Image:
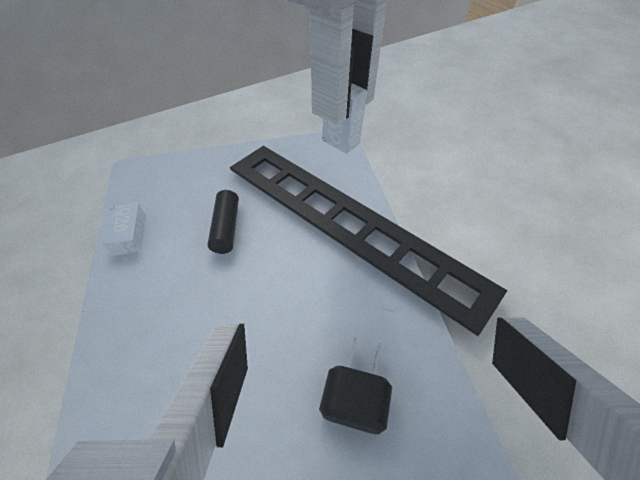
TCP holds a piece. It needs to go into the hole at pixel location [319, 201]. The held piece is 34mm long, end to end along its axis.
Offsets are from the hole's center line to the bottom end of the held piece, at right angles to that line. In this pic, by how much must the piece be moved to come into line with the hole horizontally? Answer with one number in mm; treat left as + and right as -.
+12.2 mm
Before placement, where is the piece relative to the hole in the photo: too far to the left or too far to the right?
It's too far to the right.
